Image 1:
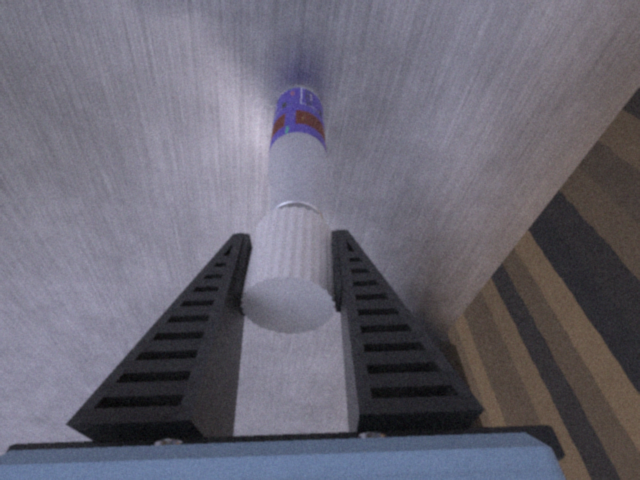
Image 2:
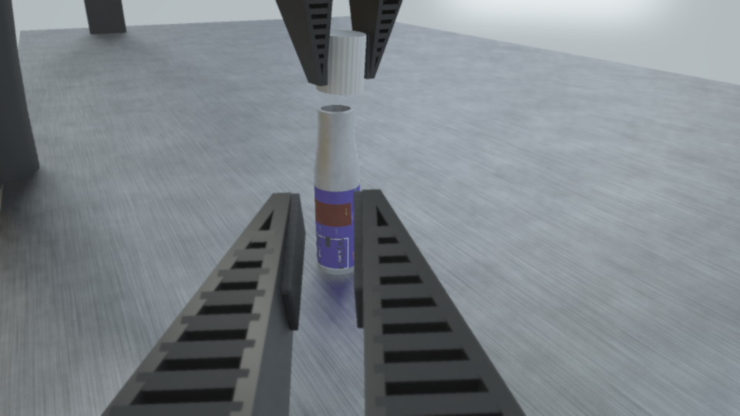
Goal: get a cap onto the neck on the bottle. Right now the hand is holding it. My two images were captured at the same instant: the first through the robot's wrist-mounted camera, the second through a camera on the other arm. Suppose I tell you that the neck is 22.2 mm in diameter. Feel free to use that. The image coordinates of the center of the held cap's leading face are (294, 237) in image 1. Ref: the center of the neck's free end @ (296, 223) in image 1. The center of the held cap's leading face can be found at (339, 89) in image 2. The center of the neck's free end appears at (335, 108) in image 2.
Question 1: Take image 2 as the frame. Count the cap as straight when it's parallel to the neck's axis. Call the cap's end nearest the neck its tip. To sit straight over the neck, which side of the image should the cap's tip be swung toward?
Right
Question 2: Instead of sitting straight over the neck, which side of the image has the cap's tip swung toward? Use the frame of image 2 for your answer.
Left
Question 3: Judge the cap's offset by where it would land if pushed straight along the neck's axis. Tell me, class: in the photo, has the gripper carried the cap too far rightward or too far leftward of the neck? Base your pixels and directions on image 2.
It has carried it too far rightward.
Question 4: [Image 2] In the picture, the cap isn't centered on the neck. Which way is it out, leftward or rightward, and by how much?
Rightward, 2.6 mm
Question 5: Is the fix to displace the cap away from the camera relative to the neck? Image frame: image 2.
Yes
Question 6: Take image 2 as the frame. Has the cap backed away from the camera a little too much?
No
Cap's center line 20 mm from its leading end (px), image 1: (290, 277)
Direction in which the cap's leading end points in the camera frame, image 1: [0.01, -0.67, 0.74]
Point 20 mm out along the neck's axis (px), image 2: (335, 74)
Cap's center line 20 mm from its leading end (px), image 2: (341, 54)
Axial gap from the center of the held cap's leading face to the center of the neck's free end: 1.22 cm
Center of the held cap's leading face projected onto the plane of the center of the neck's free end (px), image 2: (339, 109)
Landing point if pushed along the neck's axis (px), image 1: (294, 215)
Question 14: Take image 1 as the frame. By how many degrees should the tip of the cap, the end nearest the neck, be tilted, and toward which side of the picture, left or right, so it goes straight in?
2° to the left
